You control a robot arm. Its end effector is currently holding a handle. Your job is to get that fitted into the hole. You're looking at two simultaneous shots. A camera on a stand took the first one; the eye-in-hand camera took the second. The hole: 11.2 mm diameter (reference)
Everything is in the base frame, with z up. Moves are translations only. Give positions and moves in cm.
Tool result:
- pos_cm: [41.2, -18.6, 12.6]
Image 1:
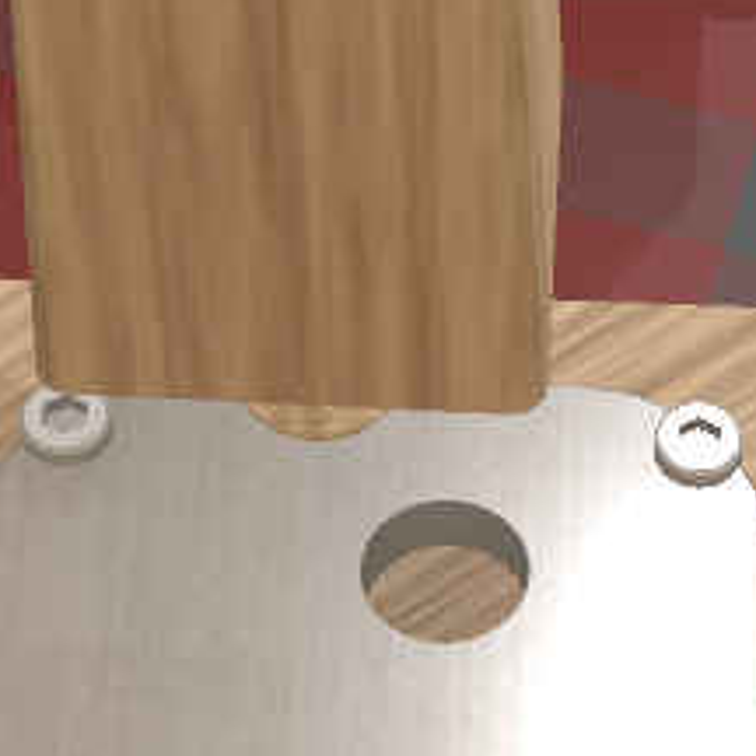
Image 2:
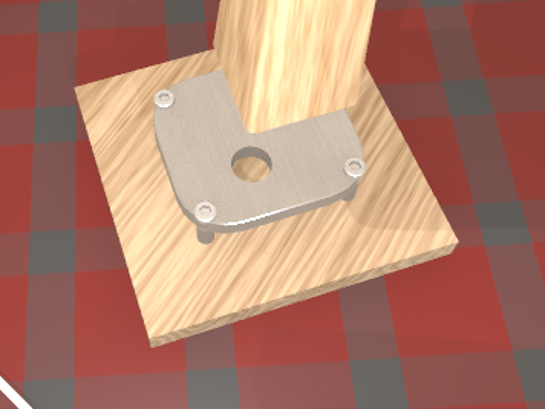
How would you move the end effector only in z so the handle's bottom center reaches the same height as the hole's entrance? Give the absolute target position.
[41.2, -18.6, 10.1]
